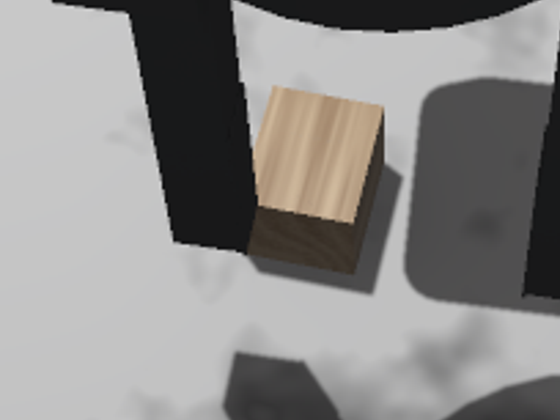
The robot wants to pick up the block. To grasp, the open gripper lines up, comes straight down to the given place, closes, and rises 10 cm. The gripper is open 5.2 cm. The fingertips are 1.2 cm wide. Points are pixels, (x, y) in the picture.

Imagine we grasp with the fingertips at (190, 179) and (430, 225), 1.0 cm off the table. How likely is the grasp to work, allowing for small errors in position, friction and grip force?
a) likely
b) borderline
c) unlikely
a
